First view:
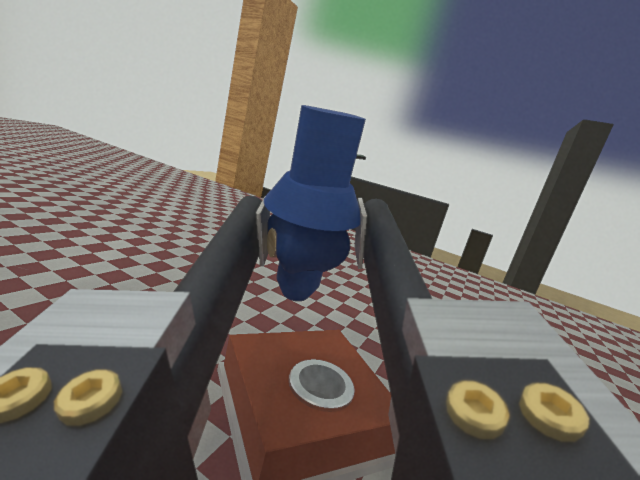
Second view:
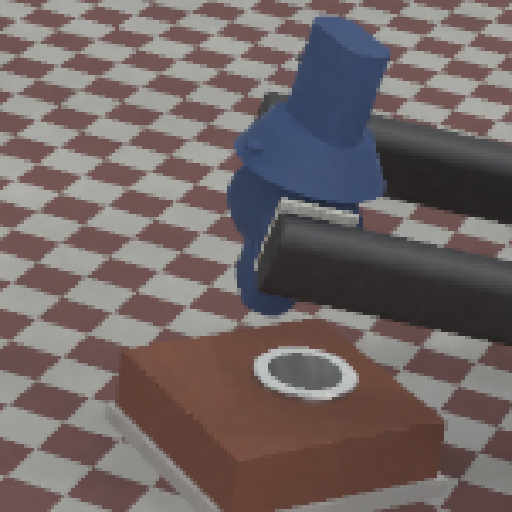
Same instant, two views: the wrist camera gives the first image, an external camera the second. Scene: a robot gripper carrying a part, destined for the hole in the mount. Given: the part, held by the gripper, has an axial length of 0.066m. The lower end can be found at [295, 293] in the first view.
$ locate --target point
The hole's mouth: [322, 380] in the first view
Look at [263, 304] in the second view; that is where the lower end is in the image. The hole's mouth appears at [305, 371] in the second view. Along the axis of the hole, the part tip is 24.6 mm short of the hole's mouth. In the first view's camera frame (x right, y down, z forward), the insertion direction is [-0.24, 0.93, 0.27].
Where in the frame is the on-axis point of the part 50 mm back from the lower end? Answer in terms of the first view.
[323, 163]
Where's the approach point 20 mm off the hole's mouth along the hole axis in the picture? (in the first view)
[336, 333]
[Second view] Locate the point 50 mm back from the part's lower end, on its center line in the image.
[330, 102]
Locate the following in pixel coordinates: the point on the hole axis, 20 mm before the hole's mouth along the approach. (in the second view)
[316, 293]
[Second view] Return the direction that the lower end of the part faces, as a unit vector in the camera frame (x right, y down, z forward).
[-0.24, 0.88, 0.41]
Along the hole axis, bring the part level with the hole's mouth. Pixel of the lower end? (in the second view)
[250, 402]
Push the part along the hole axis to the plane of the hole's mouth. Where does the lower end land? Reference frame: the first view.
[282, 347]
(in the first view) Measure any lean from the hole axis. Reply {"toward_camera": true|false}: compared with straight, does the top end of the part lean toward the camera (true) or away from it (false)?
{"toward_camera": true}
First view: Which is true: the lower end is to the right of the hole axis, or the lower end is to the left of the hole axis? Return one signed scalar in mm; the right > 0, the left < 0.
-17.9
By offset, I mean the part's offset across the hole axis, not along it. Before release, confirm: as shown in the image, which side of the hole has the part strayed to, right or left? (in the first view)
Left
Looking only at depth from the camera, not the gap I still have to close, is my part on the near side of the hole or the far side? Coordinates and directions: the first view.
It's on the far side.
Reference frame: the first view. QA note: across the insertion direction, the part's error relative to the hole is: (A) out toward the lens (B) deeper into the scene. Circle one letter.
B
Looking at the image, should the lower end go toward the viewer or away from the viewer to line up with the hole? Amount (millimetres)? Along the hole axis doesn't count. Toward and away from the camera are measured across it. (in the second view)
Away, 18.6 mm
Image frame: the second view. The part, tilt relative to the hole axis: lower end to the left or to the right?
Left
